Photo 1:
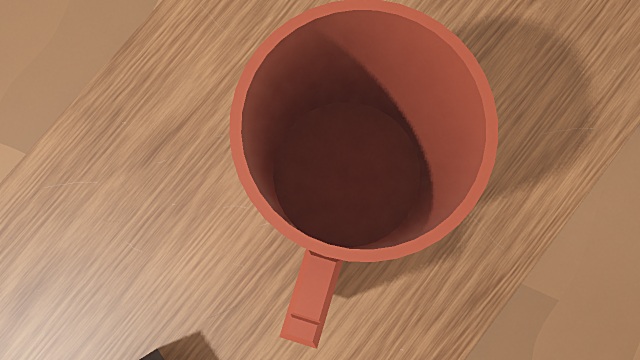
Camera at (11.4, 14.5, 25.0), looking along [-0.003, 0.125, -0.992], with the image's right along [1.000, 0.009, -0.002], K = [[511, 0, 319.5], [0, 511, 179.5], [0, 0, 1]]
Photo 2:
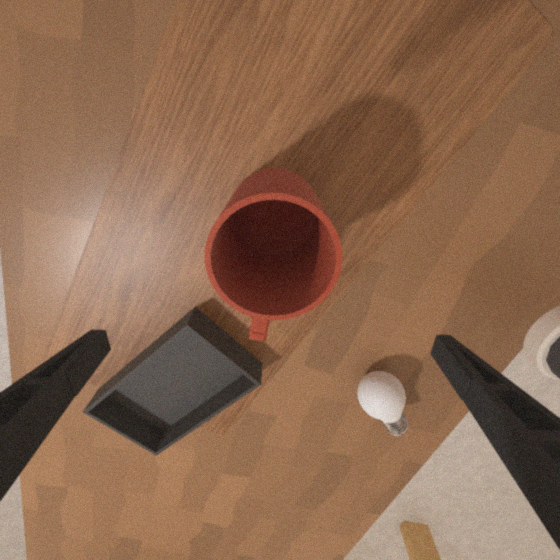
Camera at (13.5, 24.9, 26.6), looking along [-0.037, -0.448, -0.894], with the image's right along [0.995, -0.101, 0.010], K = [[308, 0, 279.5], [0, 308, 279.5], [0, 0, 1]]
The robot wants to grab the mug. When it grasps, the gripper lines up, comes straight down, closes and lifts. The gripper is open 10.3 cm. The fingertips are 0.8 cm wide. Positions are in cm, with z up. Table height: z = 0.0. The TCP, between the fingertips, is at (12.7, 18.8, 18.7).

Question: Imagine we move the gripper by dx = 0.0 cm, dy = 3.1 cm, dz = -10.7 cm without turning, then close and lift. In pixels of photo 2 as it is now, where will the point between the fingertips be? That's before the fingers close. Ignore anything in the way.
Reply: (269, 184)

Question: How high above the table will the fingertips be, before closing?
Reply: 8.0 cm

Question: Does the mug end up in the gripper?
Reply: No.

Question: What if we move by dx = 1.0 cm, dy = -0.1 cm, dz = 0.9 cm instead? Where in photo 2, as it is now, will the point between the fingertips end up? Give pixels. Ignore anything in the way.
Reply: (305, 361)

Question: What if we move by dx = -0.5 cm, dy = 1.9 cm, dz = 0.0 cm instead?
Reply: (247, 290)
